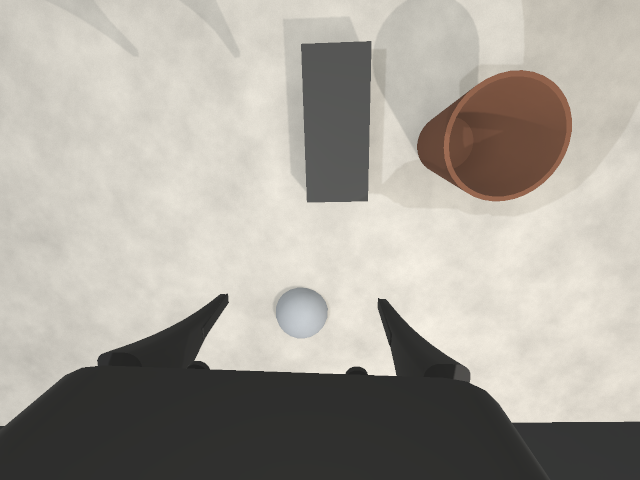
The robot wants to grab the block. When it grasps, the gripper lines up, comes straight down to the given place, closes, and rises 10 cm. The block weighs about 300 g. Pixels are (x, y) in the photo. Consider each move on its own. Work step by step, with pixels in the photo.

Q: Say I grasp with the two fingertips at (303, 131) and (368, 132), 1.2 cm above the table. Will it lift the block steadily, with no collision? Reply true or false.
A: Way in: clear.
The fingers overlap it by 3.1 cm from their tips.
Width at the pads: 5.8 cm
Once gripped, the pads press on it head-on.
Weight: about 300 g
Center of mass: (336, 129), 0.2 cm horizontally from the middle of where it's gripped
The pads can hold that.
Answer: true

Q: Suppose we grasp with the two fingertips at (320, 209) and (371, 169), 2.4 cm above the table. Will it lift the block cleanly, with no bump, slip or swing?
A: Way in: clear.
The fingers overlap it by 1.9 cm from their tips.
They meet a corner or a slope.
That's too steep for friction to hold.
Answer: No

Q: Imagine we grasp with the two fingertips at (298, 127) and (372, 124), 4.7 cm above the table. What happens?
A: Way in: clear.
Between the pads: nothing. They close 0.4 cm short of it.
Answer: The fingers miss it, and close on air.
